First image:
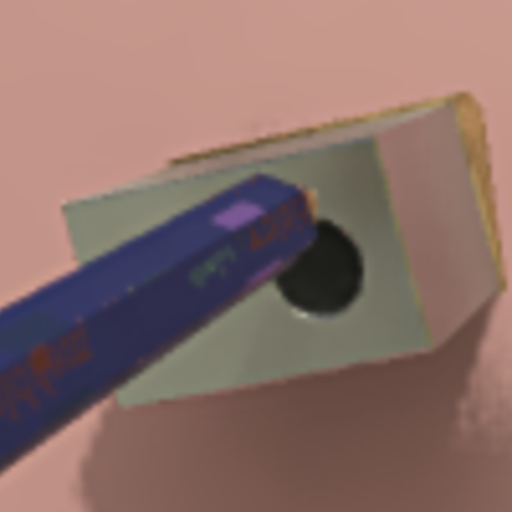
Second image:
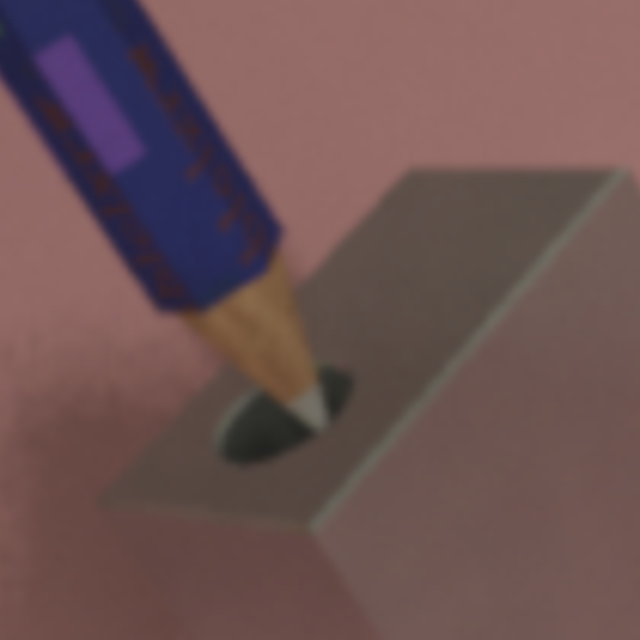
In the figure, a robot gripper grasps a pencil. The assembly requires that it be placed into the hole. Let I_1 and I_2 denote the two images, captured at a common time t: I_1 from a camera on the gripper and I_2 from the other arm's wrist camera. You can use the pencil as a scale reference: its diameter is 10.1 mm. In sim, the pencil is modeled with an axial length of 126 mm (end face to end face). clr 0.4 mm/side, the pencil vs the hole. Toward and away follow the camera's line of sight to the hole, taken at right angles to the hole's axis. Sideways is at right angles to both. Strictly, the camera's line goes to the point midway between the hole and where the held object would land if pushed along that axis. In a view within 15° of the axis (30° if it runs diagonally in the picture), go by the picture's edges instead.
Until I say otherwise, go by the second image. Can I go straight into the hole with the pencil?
Not yet. Swing the pencil's back end 2° nearer to the camera, pivoting on its leading end. Move the pencil 1.7 mm to the left and 8.3 mm further from the camera. Then guide it straight in.
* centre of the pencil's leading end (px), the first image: [314, 195]
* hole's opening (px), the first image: [315, 268]
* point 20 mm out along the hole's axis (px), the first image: [253, 306]
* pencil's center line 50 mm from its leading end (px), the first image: [126, 311]
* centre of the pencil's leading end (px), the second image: [321, 425]
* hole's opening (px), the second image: [284, 411]
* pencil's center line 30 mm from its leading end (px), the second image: [86, 64]
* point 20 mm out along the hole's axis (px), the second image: [141, 190]
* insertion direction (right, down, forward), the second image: [0.40, 0.73, 0.56]
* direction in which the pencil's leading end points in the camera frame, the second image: [0.42, 0.74, 0.52]
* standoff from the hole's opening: 1.8 mm
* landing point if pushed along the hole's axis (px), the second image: [333, 444]
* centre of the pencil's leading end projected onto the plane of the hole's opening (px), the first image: [319, 192]
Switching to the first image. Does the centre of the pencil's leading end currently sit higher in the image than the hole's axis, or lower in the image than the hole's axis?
higher
